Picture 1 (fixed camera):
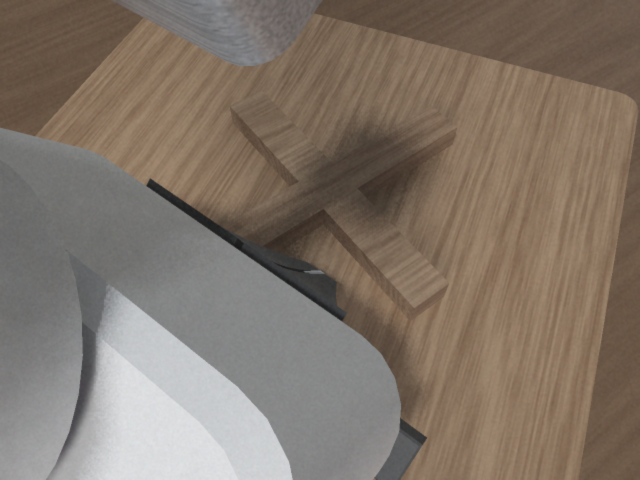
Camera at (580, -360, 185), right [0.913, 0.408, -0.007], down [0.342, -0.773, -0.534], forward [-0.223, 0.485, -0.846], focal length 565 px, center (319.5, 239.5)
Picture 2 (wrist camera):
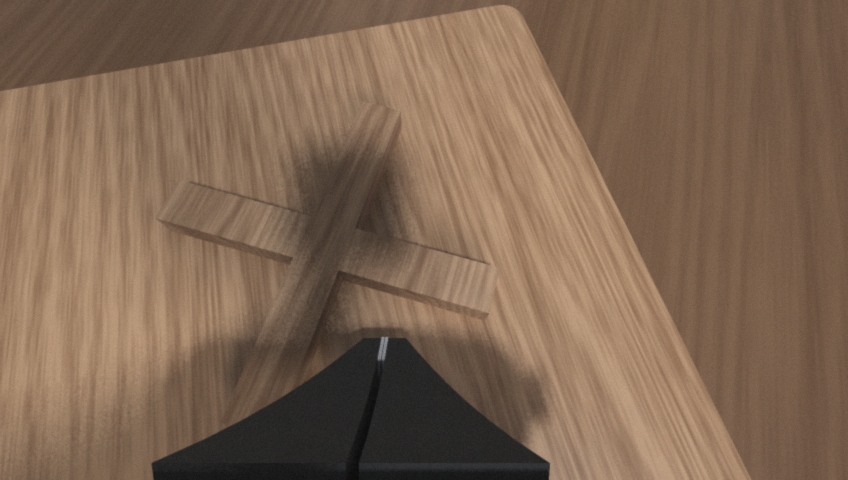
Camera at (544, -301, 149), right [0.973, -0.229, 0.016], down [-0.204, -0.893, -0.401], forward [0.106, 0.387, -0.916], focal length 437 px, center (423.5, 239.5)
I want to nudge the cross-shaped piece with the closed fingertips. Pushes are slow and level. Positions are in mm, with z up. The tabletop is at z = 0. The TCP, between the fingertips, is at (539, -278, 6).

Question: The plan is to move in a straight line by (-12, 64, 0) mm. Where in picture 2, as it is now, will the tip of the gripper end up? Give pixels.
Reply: (319, 194)

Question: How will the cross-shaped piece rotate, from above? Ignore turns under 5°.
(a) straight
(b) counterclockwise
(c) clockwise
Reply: b
